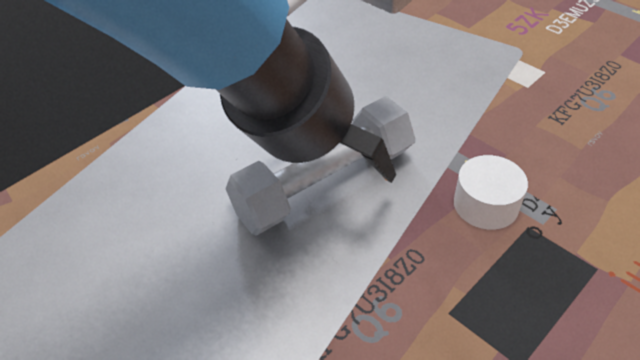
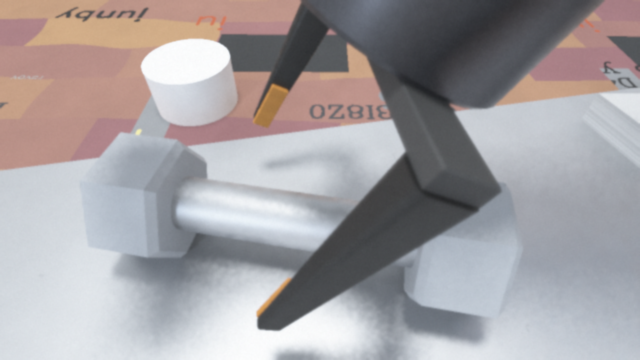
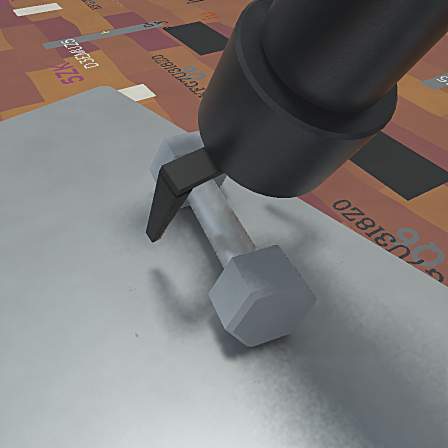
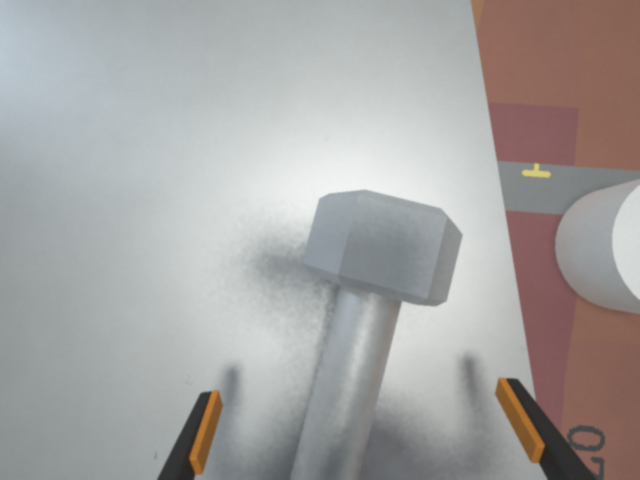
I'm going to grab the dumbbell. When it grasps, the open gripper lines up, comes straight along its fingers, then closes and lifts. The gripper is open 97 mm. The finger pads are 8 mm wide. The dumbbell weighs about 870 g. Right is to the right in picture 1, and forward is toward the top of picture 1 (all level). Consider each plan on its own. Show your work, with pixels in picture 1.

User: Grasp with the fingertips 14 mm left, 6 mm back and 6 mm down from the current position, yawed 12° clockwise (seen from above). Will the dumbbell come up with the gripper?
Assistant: Open fingertips: (287, 134) and (362, 193)
Their height above the table: 25 mm
Way in: clear.
The fingers overlap it by 16 mm from their tips.
Width at the pads: 23 mm
Once gripped, the pads press on it about 10° from head-on.
Weight: about 870 g
Center of mass: (323, 162)
The pads can hold that.
Answer: Yes.

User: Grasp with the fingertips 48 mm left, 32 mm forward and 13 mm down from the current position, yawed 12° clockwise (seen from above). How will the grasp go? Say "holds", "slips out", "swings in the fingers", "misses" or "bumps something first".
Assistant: Open fingertips: (252, 113) and (320, 167)
Their height above the table: 18 mm
Way in: a finger hits the dumbbell at (307, 161).
Answer: bumps something first
